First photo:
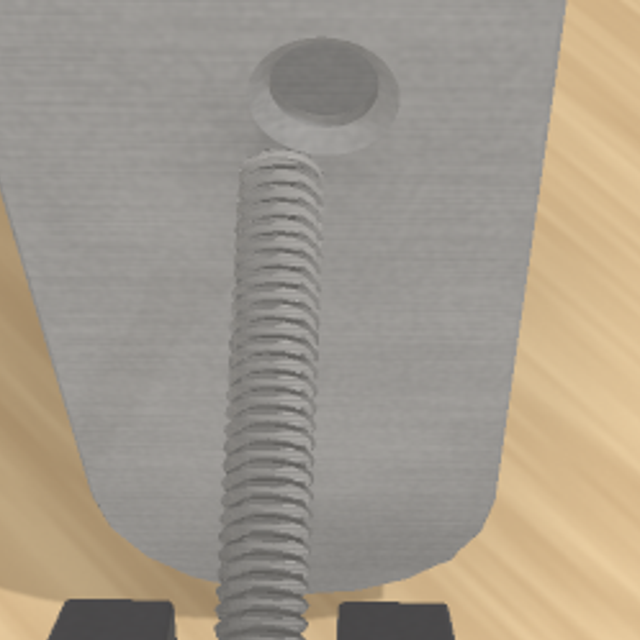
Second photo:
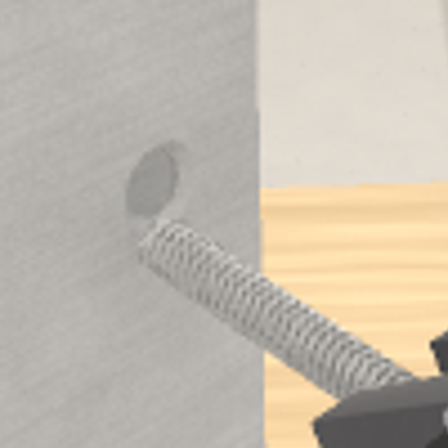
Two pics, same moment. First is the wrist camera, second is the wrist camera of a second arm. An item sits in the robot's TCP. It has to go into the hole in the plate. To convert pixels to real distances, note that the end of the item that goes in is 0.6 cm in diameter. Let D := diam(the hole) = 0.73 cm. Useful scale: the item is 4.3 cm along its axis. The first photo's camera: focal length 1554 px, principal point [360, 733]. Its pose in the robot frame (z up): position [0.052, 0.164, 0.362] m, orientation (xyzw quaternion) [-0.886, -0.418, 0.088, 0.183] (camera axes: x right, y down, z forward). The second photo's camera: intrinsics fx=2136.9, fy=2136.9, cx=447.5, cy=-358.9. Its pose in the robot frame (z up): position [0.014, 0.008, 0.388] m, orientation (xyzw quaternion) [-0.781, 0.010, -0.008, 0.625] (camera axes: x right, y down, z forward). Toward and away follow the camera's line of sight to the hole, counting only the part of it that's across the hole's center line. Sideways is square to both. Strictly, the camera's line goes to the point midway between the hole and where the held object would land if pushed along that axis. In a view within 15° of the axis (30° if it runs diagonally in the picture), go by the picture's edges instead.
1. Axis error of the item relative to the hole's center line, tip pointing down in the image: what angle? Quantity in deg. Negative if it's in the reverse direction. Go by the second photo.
-7.9
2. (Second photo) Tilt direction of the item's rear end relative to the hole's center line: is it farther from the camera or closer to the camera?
farther
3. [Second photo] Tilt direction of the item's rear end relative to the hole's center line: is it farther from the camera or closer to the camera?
farther
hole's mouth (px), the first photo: [323, 99]
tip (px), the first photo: [281, 172]
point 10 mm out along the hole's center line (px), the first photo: [319, 217]
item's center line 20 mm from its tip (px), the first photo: [269, 444]
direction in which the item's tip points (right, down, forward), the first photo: [0.03, -0.97, 0.24]
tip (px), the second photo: [158, 241]
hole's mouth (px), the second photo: [160, 187]
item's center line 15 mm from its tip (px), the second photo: [262, 311]
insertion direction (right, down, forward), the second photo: [-0.78, -0.14, 0.61]
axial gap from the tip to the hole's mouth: 3 mm
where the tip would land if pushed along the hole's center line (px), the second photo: [141, 233]
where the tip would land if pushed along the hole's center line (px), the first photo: [283, 143]
